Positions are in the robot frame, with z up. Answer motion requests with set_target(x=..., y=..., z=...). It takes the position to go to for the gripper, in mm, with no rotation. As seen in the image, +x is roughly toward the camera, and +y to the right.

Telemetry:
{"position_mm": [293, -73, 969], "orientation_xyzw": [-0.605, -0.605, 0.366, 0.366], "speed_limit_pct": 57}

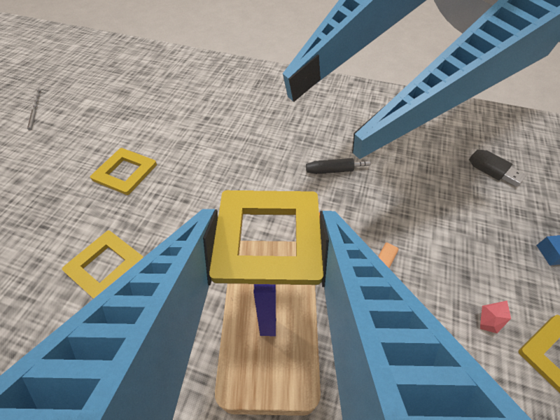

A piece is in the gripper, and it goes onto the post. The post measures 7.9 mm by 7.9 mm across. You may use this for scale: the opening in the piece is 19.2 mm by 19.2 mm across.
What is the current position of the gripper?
[293, -73, 969]

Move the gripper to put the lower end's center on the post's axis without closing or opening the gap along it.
set_target(x=303, y=-74, z=969)
